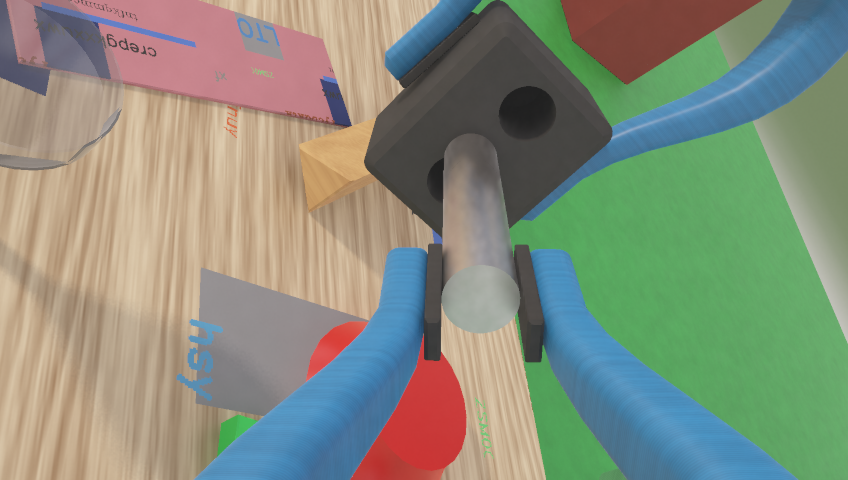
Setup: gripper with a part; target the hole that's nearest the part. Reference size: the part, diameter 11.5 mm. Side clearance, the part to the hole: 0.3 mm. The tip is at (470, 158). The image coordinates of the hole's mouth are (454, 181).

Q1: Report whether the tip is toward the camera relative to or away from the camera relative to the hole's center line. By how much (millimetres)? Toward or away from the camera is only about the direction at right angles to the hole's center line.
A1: Toward, 5 mm
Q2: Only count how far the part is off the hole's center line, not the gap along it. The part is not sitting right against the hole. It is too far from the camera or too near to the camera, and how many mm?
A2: Too near to the camera, by 5 mm.
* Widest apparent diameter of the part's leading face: 53 px
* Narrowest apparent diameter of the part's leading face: 50 px
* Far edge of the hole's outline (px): (455, 206)
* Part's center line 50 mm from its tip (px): (478, 266)
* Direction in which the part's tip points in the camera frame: [0.04, -0.43, 0.90]
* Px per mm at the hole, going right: 4.5
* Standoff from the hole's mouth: 1 mm
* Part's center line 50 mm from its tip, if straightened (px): (478, 266)
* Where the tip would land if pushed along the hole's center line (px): (470, 157)
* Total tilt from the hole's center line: 0°
